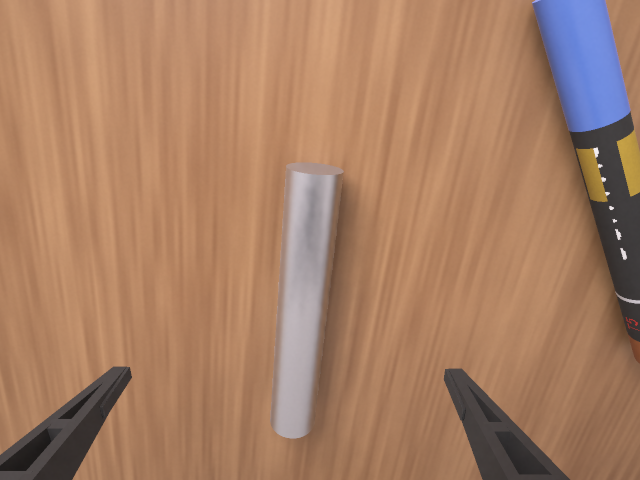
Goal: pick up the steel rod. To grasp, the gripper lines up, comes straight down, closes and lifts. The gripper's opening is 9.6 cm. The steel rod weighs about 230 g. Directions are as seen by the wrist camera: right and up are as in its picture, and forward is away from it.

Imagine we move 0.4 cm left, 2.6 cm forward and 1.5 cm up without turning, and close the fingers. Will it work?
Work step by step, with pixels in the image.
Open fingertips: (154, 309) and (412, 311)
Their height above the table: 0.9 cm
Way in: clear.
The fingers overlap it by 0.9 cm from their tips.
Width at the pads: 1.8 cm
Once gripped, the pads press on it head-on.
Weight: about 230 g
Center of mass: (302, 310), 0.0 cm horizontally from the middle of where it's gripped
The pads can hold that.
Answer: Yes.
